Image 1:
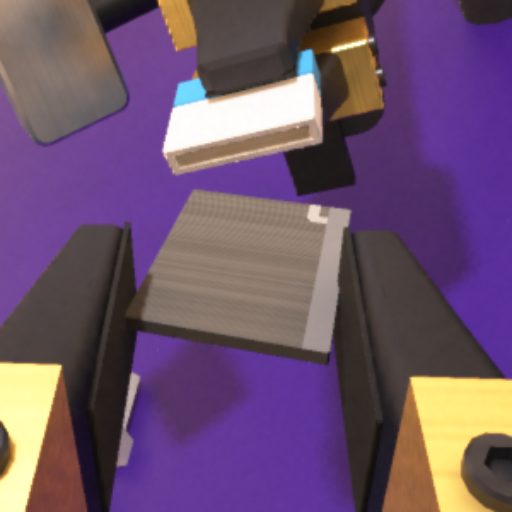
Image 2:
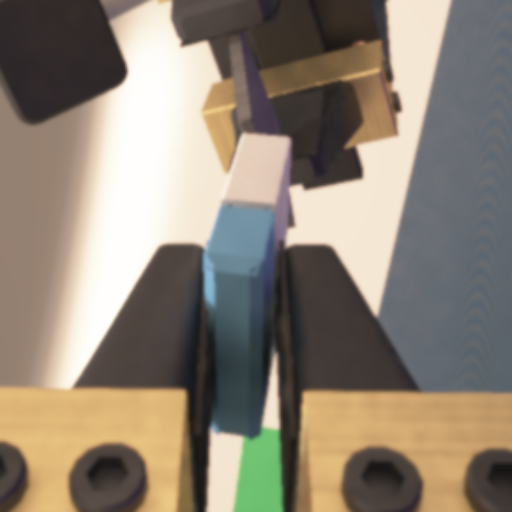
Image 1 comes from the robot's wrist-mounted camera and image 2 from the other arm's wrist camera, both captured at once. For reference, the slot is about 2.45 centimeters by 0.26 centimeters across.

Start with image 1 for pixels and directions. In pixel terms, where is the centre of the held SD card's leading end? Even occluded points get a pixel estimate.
(270, 204)

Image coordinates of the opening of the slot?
(241, 148)

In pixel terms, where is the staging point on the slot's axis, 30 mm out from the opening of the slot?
(228, 273)

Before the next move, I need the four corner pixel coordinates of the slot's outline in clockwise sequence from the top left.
(174, 157), (306, 126), (310, 138), (179, 167)

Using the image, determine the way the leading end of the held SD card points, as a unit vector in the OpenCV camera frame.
[0.26, -0.41, 0.88]

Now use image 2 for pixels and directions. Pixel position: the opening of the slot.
(265, 222)

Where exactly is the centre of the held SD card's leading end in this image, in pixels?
(268, 178)

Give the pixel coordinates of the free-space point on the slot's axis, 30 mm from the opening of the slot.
(291, 109)

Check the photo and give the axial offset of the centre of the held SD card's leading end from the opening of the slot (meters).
0.0192

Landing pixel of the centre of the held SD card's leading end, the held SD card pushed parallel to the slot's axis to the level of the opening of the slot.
(249, 258)

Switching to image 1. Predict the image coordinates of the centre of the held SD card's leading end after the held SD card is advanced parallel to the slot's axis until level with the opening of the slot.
(273, 130)

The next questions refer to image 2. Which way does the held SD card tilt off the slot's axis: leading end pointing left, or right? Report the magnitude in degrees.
14.3 degrees right

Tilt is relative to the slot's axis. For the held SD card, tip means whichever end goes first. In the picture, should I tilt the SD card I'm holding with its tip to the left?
Yes

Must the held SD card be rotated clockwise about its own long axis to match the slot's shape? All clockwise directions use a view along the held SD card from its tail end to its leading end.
no

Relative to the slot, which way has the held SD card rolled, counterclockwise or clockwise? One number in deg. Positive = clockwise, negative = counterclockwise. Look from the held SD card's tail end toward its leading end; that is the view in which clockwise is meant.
18.5

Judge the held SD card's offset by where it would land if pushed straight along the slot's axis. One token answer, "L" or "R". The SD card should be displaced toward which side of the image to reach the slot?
R

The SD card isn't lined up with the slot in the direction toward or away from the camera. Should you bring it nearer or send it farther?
Nearer

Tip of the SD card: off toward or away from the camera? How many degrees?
Away, 1.9°

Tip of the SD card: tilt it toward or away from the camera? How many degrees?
Toward, 1.9°
